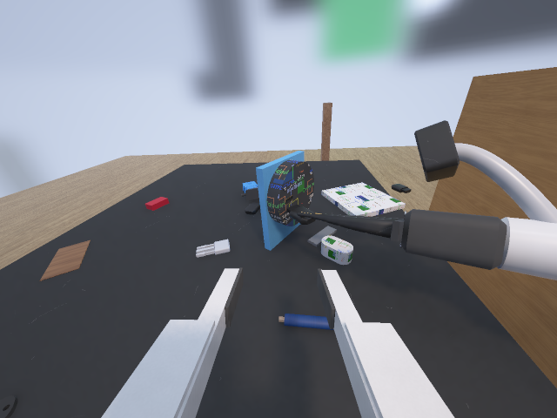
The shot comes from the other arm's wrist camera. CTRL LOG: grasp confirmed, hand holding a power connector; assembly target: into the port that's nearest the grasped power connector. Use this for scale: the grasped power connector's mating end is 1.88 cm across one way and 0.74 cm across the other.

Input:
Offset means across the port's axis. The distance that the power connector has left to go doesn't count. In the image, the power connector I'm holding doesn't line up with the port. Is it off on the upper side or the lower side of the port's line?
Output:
lower
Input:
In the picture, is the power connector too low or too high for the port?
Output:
It's too low in the picture.
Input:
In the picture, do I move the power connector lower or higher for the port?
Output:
Move it higher in the picture.
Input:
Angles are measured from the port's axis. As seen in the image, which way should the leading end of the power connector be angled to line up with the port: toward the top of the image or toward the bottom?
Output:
bottom
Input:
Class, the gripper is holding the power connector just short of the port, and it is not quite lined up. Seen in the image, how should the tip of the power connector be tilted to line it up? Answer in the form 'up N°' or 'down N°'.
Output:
down 11°
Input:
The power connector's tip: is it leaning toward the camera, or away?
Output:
away
